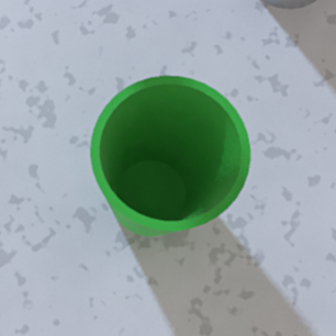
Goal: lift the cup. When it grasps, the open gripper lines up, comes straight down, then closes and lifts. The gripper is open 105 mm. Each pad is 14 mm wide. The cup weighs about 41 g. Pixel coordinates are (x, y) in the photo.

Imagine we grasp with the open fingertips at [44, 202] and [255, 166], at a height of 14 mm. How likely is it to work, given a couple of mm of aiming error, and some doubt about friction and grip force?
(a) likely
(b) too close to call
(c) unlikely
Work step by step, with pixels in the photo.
Way in: clear.
The fingers overlap it by 62 mm from their tips.
Width at the pads: 60 mm
Once gripped, the pads press on it head-on.
Weight: about 41 g
Center of mass: [158, 177], 3 mm horizontally from the middle of where it's gripped
The pads can hold that.
Answer: a
